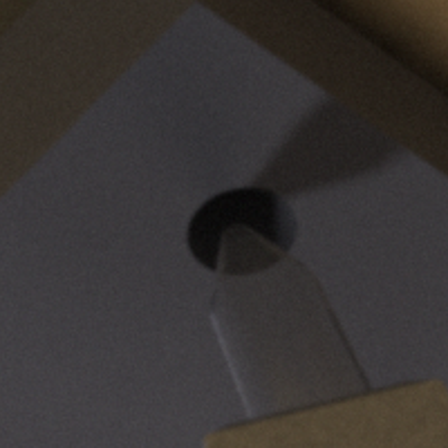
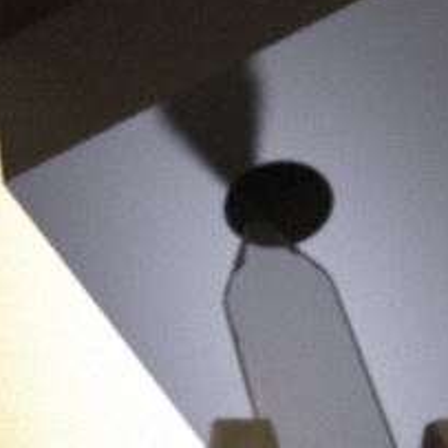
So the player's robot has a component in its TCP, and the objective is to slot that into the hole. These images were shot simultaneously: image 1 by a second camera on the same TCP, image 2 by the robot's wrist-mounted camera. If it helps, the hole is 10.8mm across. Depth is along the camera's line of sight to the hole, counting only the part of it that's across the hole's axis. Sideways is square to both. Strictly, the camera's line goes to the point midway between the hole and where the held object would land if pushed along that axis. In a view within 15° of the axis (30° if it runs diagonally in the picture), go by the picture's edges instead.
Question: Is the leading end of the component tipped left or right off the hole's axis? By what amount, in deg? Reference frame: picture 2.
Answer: right, 1 degree
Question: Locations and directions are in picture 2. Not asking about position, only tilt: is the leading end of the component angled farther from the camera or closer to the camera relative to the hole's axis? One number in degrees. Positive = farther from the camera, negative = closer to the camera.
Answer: 4
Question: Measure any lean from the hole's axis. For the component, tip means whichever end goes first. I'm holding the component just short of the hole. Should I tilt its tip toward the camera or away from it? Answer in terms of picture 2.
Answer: Toward the camera.
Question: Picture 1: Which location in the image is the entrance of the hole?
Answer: (242,231)
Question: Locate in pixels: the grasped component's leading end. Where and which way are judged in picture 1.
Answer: (235,234)
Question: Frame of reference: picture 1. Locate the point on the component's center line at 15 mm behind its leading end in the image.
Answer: (288,353)
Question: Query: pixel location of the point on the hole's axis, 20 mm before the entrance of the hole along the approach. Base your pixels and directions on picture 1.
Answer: (304,402)
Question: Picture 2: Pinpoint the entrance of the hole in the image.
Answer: (278,204)
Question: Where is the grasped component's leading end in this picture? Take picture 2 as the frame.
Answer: (257,231)
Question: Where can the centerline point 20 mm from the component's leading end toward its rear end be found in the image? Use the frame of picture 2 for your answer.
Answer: (311,393)
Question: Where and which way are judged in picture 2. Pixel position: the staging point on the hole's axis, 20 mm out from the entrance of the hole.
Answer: (341,369)
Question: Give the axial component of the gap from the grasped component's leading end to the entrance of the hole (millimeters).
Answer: 3 mm
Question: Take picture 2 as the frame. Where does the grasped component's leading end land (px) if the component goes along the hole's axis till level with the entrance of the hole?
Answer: (250,211)
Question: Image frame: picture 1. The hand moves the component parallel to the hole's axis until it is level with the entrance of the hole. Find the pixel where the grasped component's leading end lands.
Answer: (228,213)
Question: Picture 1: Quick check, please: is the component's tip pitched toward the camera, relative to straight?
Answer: No
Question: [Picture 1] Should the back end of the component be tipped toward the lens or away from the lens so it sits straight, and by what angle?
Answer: Away from the lens, 2°
